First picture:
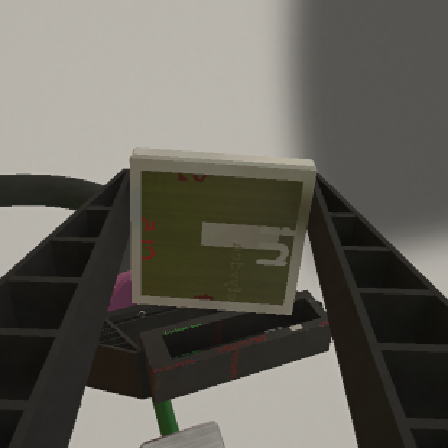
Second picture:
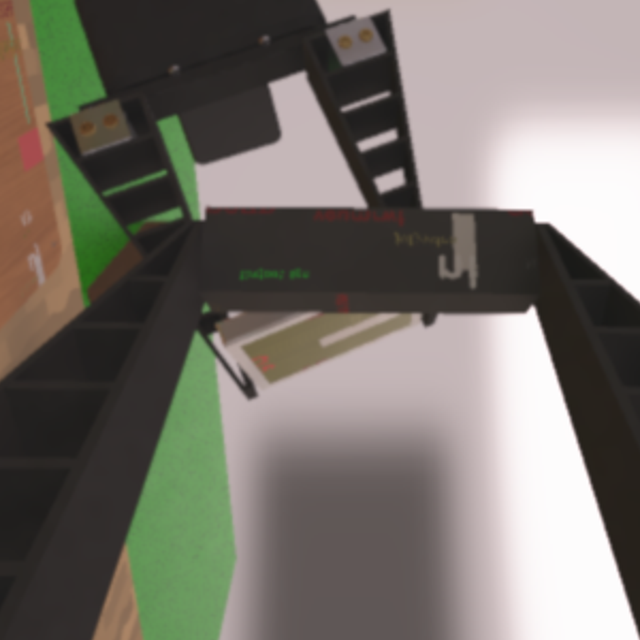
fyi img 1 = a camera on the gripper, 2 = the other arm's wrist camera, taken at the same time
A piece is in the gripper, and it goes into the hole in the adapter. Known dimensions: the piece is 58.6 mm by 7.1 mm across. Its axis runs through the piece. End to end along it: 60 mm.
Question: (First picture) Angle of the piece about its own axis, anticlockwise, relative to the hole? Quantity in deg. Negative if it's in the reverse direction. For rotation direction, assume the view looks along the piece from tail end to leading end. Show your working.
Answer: Across its leading end, its midline runs from (135,298) to (287,309)
Matched to the hole, that would run from (136,320) to (278,289)
So it's rolled about 24° clockwise
Final answer: -24

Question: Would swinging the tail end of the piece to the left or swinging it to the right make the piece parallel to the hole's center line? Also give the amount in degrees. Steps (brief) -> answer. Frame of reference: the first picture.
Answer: Leading end at (211,304)
50 mm back along its center line: (221,185)
If it were straight, that would be at (216,186)
The difference has a component of 4.0 px to the right
At about 3.06 px/mm, that's 4.0 / 3.06 = 1.3 mm
Its tail end leans asin(1.3 / 50) = 1° that way, so its leading end points to the left
Final answer: left, 1°

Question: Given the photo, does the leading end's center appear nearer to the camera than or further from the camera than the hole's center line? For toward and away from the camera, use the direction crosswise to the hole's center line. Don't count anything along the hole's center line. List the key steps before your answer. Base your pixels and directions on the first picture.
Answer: The first picture: leading end at (211,304), hole at (243,326)
The second picture: leading end at (322,292), hole at (377,272)
Let g be the gap along the axis, d the offset away from the first picture's camera, and s the offset to the right in the first picture
s ≈ -12.9 mm
In the first picture it looks 6.4 mm out along the axis: 0.72 g + 0.7 d + 0.03 s = 6.4
In the second picture it looks 5.8 mm out along the axis: 0.34 g + 0.83 d - 0.45 s = 5.8
Solving: g = 15.7 mm, d = -6.4 mm
Final answer: nearer

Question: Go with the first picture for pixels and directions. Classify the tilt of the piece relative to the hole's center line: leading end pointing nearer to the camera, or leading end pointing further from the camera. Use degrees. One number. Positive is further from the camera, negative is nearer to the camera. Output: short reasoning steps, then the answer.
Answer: Leading end at (211,304)
50 mm back along its center line: (221,185)
If it were straight, that would be at (216,186)
The difference has a component of 1.6 px further from the camera
At about 1.47 px/mm, that's 1.6 / 1.47 = 1.1 mm
Its tail end leans asin(1.1 / 50) = 1° that way, so its leading end points nearer to the camera
Final answer: -1
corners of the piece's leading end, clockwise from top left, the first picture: (136,294), (286,305), (288,314), (134,303)
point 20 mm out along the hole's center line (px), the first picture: (247,287)
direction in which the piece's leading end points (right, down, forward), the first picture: [-0.05, 0.90, 0.44]
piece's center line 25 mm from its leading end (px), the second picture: (330,319)
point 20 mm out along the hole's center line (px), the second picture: (376,297)
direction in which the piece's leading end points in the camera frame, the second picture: [-0.04, -0.37, -0.93]
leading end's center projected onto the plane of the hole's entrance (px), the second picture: (318,272)
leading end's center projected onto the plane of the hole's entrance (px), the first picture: (209,335)

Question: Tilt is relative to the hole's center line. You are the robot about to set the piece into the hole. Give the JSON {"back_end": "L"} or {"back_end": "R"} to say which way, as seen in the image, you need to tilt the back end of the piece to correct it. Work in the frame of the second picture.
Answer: {"back_end": "L"}

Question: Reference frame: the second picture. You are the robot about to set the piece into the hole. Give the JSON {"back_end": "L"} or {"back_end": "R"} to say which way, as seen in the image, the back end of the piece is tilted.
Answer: {"back_end": "R"}
